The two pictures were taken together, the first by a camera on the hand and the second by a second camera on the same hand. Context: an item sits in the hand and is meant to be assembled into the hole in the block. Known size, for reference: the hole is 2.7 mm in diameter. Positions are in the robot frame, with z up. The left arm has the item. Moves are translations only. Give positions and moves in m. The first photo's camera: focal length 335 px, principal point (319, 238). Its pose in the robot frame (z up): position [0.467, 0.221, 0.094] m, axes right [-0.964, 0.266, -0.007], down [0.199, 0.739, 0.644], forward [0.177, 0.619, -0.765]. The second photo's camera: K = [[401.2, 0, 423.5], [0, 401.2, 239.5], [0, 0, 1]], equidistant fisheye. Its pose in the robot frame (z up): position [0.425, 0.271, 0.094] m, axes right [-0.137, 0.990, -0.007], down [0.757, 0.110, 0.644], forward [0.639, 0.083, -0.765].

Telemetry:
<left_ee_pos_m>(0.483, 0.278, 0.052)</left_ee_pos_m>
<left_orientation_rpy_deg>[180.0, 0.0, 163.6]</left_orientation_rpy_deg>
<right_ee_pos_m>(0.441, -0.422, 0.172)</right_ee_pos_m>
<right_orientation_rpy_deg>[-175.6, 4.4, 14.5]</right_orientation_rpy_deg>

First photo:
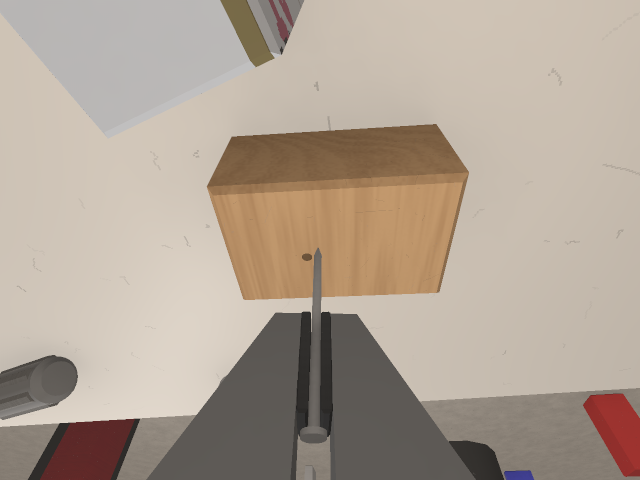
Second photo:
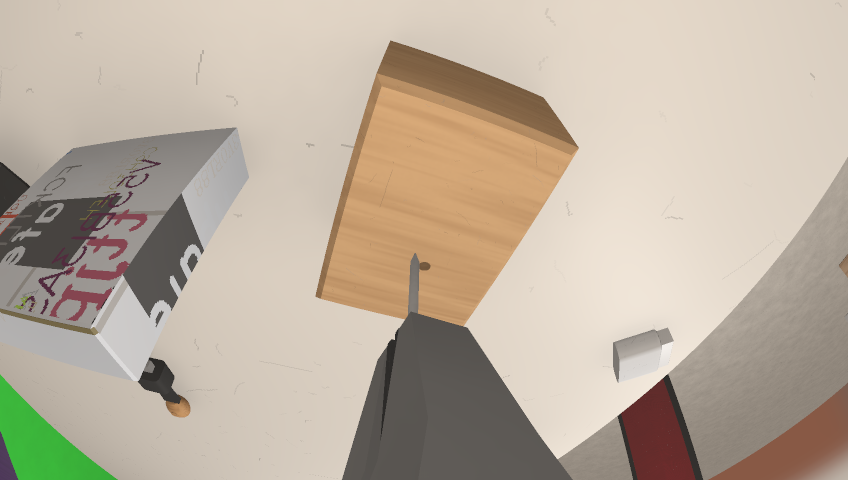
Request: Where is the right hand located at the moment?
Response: (0.441, -0.422, 0.172)

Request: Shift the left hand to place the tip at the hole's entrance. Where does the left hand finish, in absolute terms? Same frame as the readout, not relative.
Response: (0.487, 0.281, 0.052)

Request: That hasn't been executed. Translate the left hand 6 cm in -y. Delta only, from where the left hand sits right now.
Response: (0.000, -0.060, 0.000)
